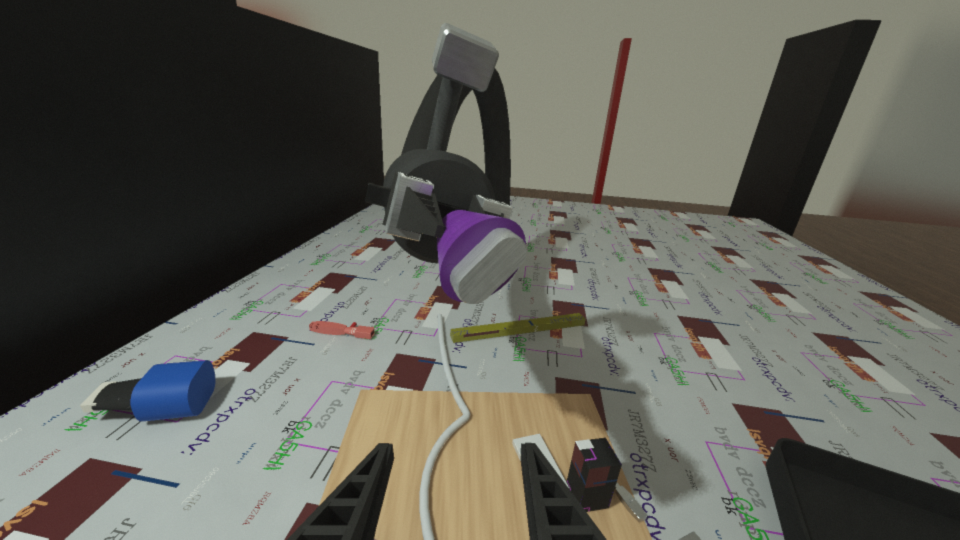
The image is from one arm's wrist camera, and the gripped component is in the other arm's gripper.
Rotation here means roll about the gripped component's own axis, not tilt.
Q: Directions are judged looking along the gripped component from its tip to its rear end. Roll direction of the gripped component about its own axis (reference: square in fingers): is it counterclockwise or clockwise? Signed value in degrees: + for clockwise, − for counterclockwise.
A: 30
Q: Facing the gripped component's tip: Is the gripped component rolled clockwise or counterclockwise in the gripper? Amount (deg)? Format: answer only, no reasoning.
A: clockwise, 30 degrees
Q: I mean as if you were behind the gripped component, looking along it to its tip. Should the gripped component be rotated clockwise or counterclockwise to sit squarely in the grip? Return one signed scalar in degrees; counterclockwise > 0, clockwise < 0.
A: -30
